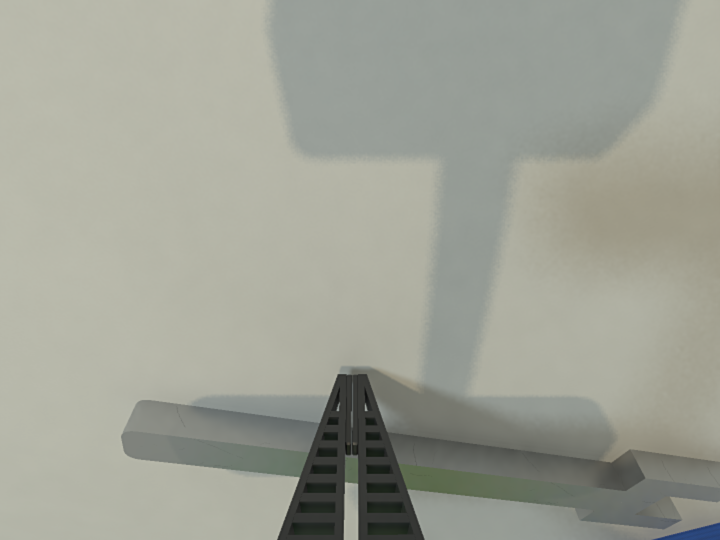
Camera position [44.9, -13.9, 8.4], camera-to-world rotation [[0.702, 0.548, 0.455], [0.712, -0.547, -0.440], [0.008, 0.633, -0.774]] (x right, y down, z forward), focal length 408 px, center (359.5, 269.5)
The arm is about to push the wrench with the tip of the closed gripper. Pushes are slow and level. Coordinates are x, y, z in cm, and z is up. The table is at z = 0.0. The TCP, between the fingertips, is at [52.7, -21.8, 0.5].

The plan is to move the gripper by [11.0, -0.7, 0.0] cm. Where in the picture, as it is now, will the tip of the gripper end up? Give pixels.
[512, 489]

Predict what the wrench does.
It slides along with almost no turn.

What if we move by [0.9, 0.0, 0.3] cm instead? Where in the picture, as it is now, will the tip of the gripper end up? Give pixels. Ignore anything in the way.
[371, 400]
